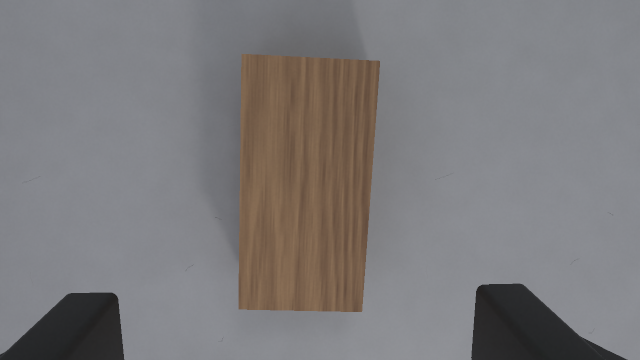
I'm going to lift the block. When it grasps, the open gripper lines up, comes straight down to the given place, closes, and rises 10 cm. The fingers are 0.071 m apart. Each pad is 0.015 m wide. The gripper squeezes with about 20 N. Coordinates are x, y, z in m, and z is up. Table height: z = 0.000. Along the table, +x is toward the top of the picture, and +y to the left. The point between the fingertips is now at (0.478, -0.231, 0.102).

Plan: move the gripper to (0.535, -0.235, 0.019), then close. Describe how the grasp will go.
It's held firmly, and lifts cleanly.
